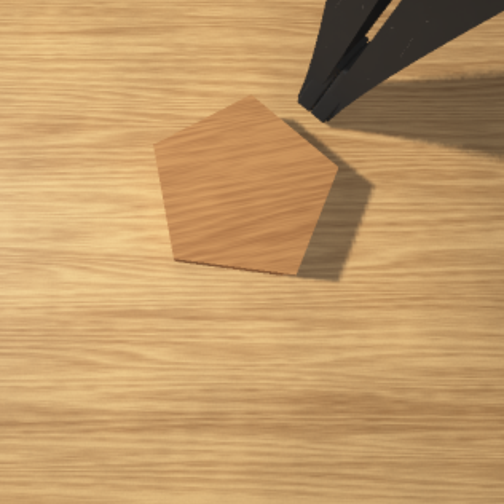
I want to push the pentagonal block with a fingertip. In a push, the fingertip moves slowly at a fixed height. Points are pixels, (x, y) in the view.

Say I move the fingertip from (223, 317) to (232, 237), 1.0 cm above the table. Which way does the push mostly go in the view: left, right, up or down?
up

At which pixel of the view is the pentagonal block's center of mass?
(238, 191)

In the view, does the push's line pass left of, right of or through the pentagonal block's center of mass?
Through it

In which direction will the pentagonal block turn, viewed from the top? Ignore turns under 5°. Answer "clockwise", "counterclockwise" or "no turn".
no turn
